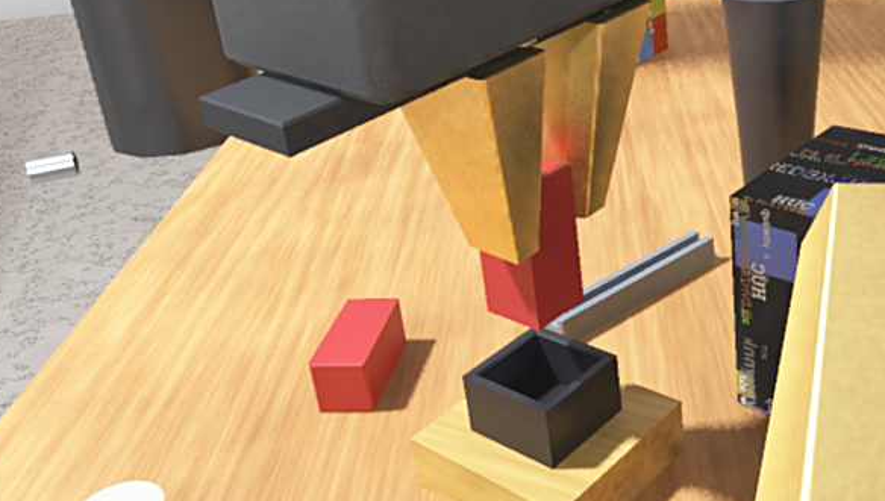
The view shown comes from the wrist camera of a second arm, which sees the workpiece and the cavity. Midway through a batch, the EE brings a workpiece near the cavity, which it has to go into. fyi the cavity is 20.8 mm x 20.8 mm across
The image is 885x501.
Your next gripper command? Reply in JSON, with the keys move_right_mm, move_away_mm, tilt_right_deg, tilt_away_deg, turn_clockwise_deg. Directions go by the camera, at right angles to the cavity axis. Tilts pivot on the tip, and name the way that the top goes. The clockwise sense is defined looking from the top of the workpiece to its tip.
{"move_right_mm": -0.8, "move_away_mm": -1.4, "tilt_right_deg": 0, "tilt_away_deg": 0, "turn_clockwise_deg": 0}

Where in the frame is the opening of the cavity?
(540, 365)

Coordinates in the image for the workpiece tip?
(536, 307)

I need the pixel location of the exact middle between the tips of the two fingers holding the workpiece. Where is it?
(538, 228)

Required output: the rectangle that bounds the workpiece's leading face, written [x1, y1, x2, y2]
[492, 285, 580, 331]

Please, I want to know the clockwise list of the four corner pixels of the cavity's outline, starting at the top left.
(478, 373), (536, 332), (601, 357), (544, 402)

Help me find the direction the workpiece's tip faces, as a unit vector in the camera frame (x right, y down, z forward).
[0.09, 0.92, 0.38]

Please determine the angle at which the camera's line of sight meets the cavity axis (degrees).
56.3 deg

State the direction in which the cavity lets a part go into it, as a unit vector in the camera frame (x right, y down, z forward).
[0.09, 0.92, 0.38]

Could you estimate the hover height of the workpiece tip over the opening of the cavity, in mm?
14.9 mm

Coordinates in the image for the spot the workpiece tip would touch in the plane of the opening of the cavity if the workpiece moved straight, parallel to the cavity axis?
(543, 361)

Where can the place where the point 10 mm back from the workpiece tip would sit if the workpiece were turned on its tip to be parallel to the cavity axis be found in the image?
(531, 270)
